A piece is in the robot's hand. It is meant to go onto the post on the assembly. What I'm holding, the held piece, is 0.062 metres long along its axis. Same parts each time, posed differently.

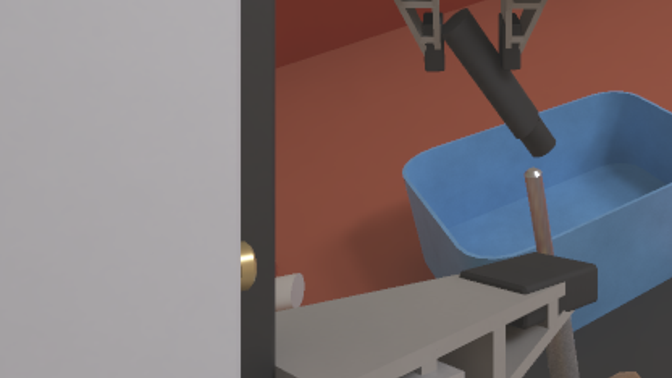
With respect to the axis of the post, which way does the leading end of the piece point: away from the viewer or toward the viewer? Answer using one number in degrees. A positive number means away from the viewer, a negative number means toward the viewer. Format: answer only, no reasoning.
2
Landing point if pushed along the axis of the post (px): (546, 166)

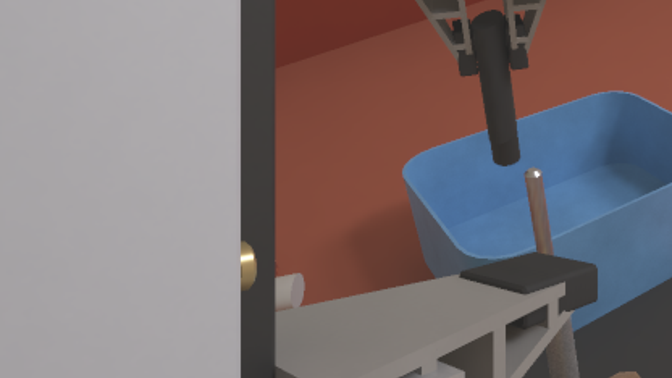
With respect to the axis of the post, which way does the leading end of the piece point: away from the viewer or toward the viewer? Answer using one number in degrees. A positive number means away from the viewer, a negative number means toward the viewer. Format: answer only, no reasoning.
5
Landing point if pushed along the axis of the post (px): (507, 160)

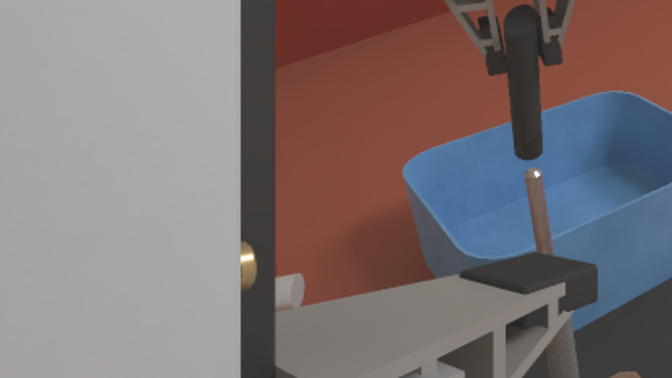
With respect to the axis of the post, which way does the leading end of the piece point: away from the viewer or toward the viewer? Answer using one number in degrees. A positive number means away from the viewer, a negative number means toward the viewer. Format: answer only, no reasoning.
17
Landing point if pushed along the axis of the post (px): (531, 170)

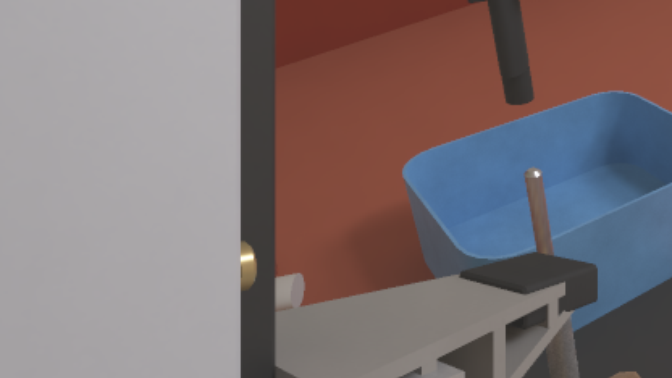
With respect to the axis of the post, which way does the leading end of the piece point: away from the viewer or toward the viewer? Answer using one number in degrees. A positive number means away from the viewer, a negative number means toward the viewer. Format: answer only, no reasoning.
0
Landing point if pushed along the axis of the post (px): (529, 160)

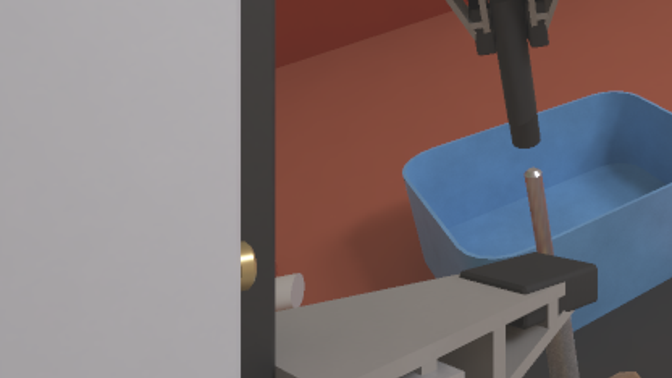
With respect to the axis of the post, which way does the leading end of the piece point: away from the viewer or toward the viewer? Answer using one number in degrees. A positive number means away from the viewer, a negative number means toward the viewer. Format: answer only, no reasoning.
5
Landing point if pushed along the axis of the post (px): (530, 167)

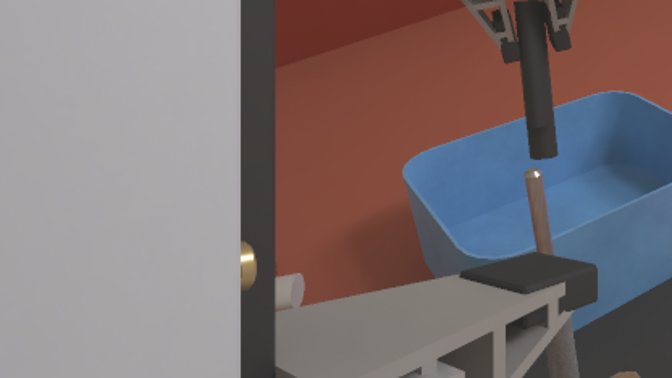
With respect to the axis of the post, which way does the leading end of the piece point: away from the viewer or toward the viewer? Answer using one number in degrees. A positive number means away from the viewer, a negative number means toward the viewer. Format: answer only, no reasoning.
-18
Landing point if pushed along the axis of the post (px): (545, 166)

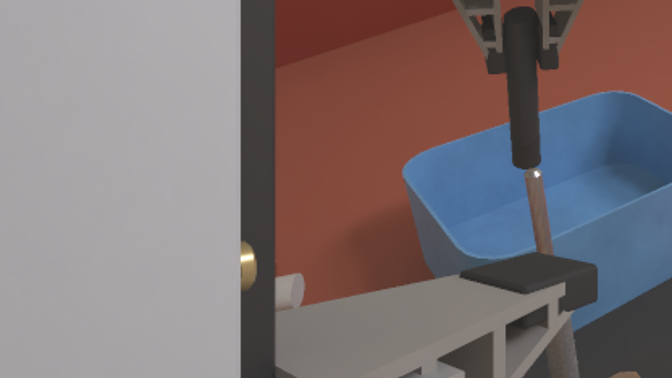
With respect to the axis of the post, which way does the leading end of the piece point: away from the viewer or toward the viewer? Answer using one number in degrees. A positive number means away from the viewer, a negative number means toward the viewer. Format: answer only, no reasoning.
4
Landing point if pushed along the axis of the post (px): (528, 170)

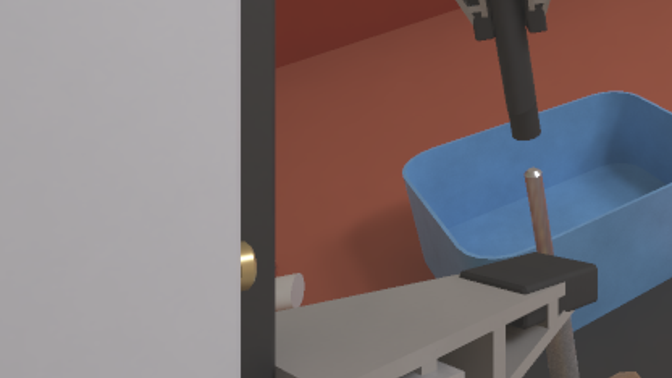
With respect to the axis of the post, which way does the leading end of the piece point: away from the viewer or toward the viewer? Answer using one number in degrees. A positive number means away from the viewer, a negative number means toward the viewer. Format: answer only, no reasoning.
0
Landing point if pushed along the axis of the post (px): (532, 169)
